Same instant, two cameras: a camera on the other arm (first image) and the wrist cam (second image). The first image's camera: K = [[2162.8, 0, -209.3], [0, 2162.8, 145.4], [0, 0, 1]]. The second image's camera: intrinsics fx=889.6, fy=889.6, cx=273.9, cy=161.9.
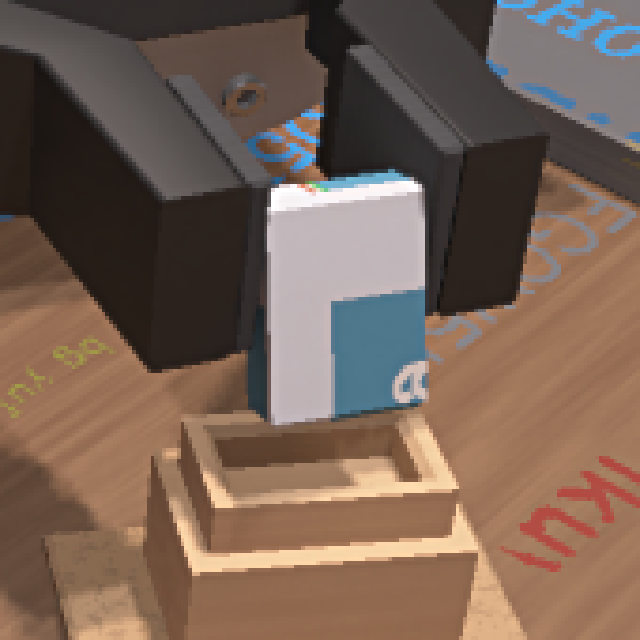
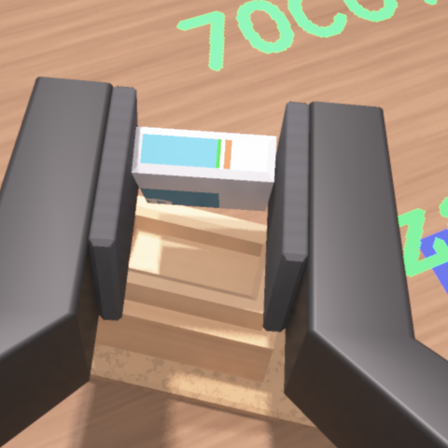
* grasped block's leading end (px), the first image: (337, 413)
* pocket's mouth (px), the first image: (317, 452)
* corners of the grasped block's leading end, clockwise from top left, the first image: (261, 418), (395, 396), (412, 408), (277, 430)
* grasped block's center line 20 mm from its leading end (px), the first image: (333, 191)
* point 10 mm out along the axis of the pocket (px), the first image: (329, 367)
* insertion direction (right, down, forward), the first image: [0.03, 0.83, 0.55]
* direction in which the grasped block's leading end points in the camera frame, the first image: [0.07, 0.97, 0.23]
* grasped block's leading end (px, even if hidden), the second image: (208, 189)
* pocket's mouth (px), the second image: (192, 251)
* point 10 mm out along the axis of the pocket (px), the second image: (195, 214)
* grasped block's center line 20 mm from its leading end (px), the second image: (204, 153)
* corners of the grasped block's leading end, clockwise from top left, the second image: (157, 173), (260, 180), (258, 205), (155, 198)
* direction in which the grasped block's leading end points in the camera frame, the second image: [-0.05, 0.21, 0.98]
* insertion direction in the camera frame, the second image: [-0.11, 0.53, 0.84]
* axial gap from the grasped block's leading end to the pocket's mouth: 8.6 mm
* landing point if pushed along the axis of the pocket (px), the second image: (205, 222)
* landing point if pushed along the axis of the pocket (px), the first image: (325, 487)

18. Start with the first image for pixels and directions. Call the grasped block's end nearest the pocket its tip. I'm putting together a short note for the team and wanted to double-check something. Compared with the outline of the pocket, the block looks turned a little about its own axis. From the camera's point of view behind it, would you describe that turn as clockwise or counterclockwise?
Counterclockwise

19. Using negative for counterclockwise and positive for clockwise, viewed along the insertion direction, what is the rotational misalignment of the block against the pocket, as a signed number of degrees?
-10°

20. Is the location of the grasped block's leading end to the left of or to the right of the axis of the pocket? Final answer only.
right

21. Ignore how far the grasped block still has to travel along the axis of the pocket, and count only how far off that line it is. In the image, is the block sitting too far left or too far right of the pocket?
Right

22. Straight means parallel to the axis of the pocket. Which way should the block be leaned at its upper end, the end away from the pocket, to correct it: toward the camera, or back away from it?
Toward the camera

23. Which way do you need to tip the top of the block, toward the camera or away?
toward

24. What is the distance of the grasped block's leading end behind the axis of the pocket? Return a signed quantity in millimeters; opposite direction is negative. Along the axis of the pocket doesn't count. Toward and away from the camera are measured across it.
-4.4

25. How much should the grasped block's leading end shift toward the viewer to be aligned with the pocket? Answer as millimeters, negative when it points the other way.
-4.4
